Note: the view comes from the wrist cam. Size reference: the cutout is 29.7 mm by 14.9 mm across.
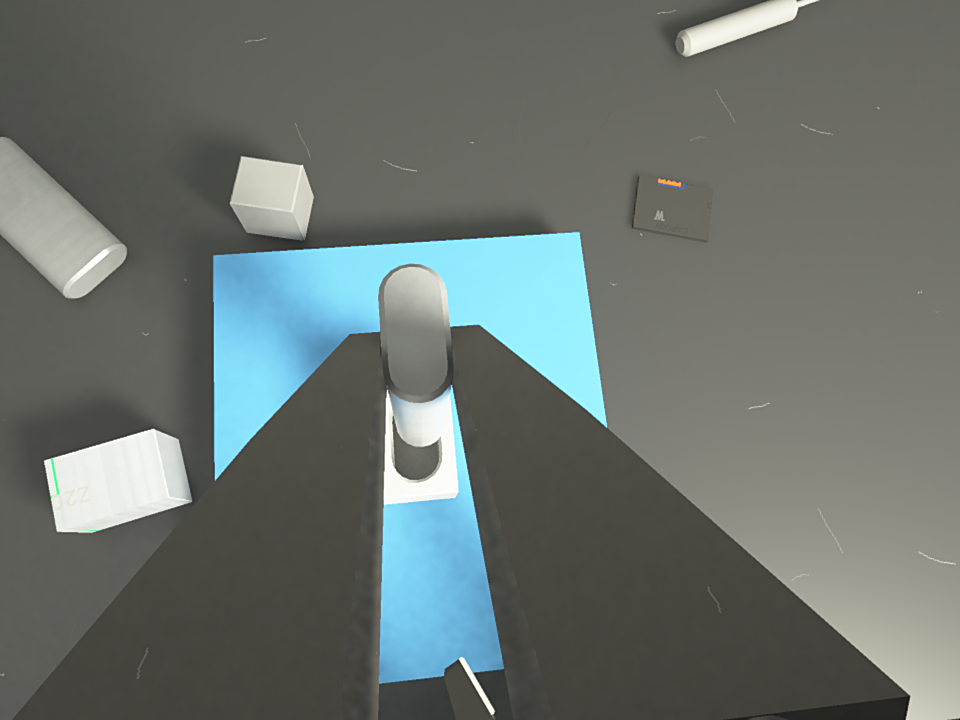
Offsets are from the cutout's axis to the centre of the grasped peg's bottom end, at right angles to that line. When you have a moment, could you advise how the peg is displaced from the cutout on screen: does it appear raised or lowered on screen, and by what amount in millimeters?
Raised, 7 mm
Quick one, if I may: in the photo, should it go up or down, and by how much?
Down, 7 mm
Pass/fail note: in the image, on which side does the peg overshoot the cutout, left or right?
Right
